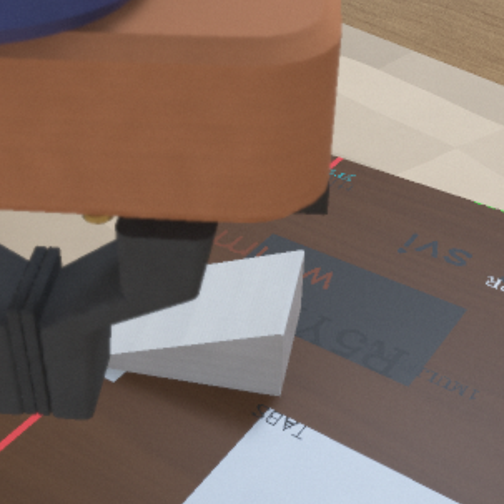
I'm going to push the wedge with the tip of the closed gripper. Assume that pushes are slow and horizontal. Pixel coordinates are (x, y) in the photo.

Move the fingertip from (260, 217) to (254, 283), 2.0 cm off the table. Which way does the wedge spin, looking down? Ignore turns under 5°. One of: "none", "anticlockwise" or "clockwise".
clockwise
